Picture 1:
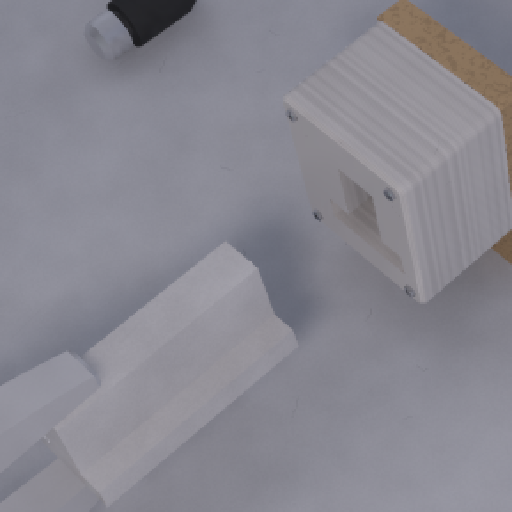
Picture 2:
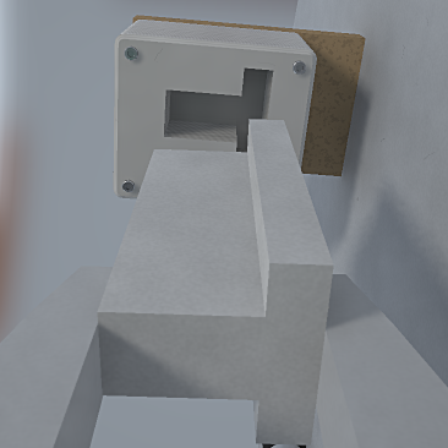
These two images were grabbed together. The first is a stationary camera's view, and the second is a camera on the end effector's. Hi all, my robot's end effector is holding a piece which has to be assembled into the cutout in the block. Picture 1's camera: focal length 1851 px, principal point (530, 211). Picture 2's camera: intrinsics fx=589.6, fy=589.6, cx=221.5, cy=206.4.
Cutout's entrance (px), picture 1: (362, 214)
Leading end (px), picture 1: (253, 286)
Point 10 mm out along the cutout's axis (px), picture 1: (338, 233)
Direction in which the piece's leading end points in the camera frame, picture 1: [0.70, -0.60, 0.38]
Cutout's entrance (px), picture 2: (216, 117)
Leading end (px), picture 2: (216, 178)
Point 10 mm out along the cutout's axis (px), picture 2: (215, 126)
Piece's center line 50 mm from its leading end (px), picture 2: (213, 272)
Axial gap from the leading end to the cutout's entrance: 4.09 cm
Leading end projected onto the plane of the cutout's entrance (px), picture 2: (218, 134)
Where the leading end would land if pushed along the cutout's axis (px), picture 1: (350, 206)

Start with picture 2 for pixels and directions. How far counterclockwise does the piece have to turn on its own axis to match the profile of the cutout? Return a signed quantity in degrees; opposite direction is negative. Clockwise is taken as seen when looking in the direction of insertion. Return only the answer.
-3

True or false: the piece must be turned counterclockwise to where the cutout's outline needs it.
False

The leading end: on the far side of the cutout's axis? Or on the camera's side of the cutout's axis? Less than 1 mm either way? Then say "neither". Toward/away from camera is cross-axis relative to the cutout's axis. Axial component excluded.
Far side

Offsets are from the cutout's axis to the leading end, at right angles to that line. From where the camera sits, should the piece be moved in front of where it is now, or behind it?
in front

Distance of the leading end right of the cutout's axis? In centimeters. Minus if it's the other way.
+0.10

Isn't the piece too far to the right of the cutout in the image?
Yes
